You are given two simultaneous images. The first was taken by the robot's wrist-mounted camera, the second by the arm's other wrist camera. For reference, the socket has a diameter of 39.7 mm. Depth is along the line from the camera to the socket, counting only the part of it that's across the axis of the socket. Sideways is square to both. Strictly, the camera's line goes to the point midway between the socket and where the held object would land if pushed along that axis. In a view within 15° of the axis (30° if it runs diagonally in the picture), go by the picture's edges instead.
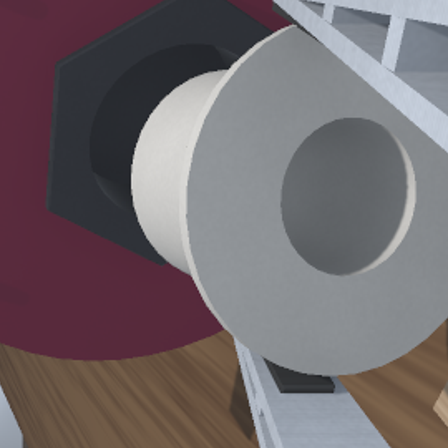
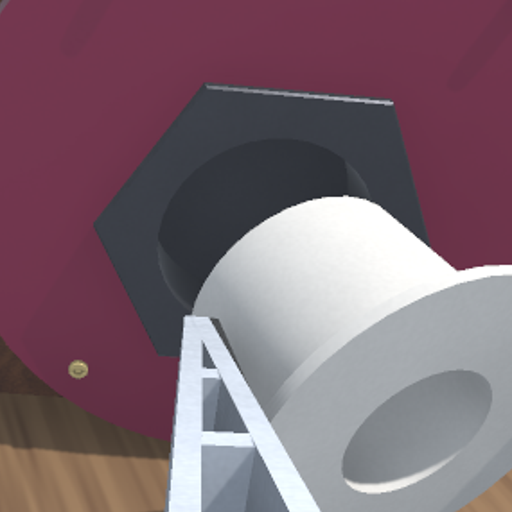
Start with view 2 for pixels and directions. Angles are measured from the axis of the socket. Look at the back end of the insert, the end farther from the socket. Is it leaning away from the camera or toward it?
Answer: Away
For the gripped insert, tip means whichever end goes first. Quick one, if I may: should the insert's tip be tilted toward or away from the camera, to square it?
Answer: Away
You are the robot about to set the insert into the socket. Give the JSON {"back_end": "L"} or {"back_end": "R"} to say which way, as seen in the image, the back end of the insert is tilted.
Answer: {"back_end": "R"}
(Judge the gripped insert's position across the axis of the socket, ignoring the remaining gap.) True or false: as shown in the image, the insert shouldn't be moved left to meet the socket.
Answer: False
